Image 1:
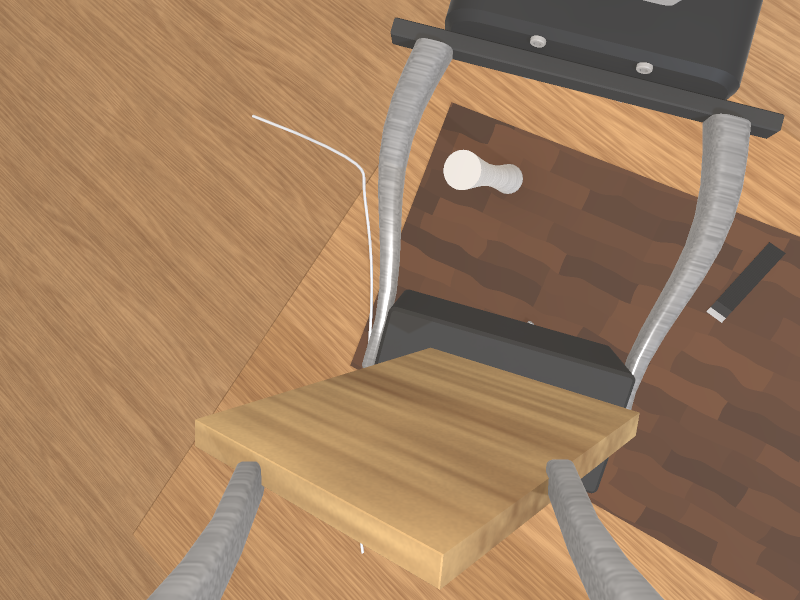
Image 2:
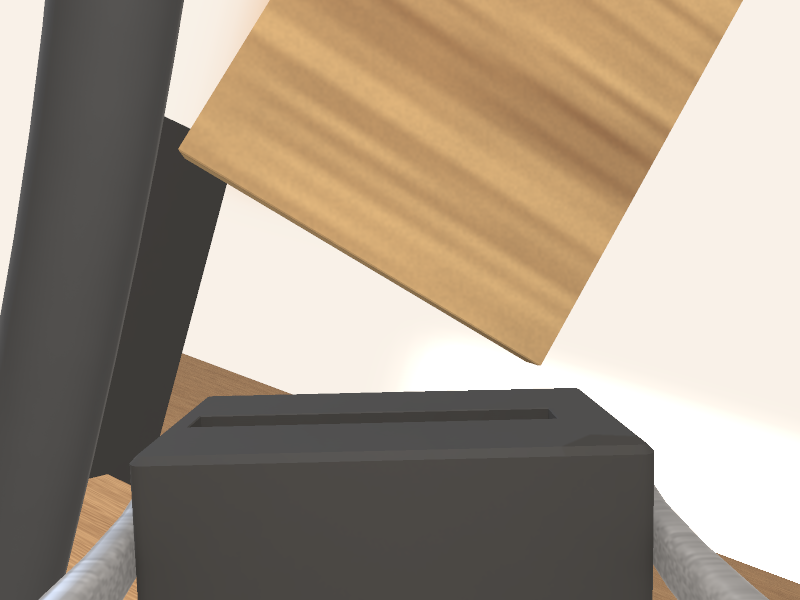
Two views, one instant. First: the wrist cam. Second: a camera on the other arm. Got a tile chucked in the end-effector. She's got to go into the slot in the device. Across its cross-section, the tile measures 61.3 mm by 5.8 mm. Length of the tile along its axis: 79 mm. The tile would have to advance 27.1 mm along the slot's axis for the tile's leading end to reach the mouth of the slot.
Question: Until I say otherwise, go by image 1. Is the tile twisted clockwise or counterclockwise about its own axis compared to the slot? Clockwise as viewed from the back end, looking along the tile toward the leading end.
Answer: Counterclockwise

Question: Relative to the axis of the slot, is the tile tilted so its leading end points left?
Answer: No

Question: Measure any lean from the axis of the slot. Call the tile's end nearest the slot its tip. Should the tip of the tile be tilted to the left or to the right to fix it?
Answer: The tip should be tilted to the left.

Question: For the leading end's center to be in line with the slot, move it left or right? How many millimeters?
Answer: Left, 6.0 mm

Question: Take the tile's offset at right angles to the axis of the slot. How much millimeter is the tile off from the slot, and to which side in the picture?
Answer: 6.0 mm to the right

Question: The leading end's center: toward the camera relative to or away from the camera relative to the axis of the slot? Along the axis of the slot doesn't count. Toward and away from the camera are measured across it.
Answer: Toward

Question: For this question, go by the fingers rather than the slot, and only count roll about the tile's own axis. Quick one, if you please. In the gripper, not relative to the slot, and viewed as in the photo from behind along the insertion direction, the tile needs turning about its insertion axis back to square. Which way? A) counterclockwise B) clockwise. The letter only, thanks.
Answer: A

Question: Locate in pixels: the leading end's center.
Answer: (522, 386)

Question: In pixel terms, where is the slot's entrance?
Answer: (503, 404)

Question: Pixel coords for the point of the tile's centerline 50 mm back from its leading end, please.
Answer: (402, 442)

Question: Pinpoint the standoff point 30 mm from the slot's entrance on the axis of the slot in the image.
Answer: (507, 440)

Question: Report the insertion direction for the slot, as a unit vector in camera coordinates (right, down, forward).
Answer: [0.12, -0.16, 0.98]

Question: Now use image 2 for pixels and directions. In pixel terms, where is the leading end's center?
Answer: (366, 264)

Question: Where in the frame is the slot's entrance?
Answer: (374, 417)

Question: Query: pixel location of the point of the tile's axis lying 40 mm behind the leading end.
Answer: (496, 40)

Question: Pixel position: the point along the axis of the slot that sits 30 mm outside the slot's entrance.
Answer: (369, 244)

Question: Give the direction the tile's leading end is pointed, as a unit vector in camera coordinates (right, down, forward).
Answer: [-0.50, 0.86, -0.07]

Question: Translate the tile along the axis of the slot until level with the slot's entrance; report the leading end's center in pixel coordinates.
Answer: (370, 441)

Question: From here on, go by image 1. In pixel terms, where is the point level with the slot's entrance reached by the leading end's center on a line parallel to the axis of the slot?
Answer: (517, 361)

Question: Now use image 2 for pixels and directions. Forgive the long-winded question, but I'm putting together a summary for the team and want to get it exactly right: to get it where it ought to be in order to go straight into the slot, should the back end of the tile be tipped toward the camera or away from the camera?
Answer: Toward
